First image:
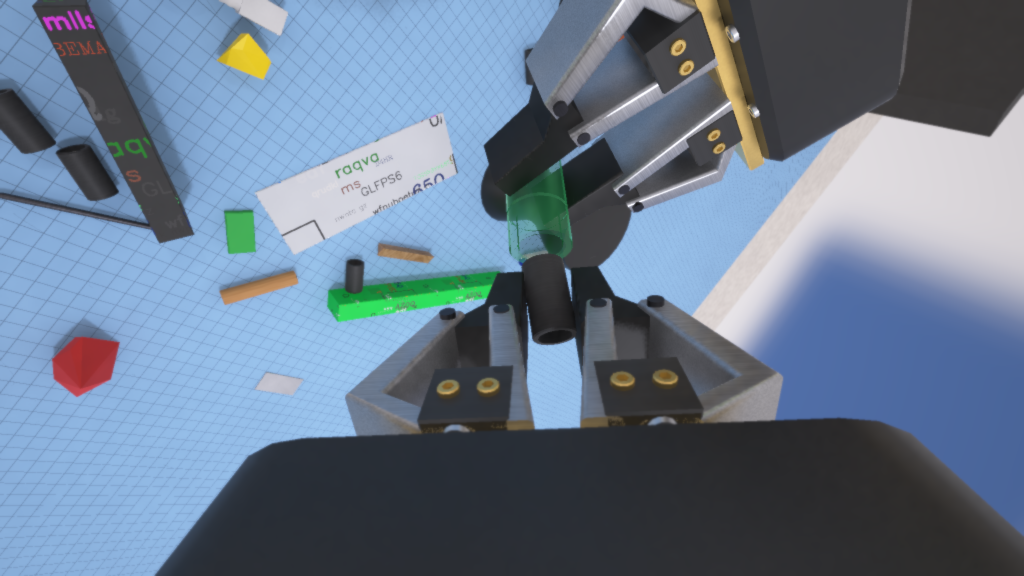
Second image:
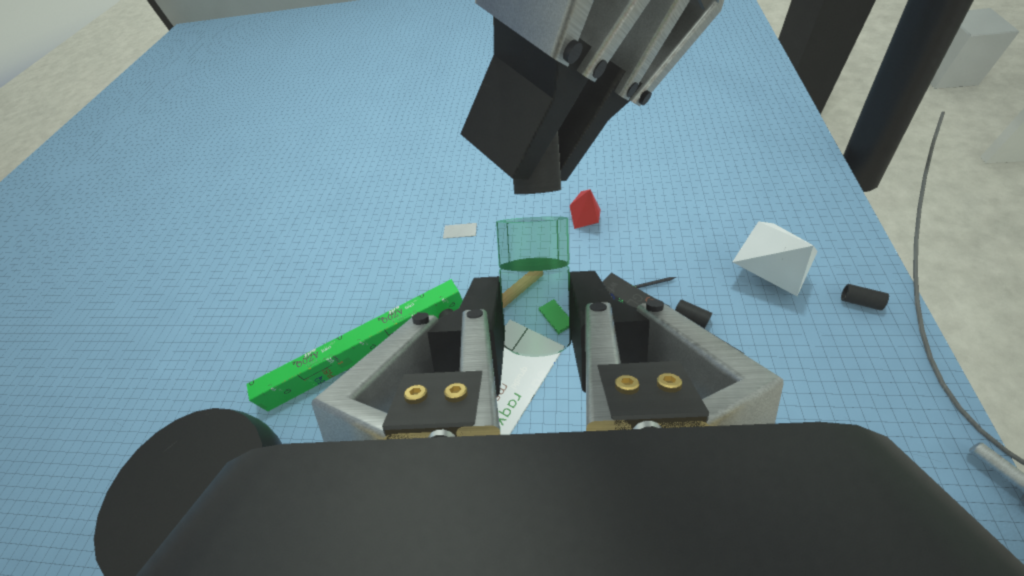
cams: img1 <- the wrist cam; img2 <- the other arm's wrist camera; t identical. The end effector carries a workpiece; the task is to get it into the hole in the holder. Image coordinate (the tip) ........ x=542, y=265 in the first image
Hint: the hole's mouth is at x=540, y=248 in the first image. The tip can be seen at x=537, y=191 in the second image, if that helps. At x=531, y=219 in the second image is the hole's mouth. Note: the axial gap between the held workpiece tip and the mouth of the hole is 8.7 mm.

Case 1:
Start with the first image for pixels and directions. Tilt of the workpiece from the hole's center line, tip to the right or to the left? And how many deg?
left, 4°

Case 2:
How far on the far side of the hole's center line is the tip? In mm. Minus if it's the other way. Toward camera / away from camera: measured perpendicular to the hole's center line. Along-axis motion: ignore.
-2.5

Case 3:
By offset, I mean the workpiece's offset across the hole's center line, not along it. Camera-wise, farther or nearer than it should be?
Nearer

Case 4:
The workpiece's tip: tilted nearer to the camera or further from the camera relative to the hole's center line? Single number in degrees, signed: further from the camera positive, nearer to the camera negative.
0

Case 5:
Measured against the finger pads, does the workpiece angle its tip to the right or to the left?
left
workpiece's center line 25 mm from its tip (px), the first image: x=554, y=330
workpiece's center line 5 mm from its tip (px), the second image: x=536, y=175
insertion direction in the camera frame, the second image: [0.06, 0.97, 0.22]
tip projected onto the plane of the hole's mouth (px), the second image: x=538, y=219
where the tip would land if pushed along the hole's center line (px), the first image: x=540, y=244
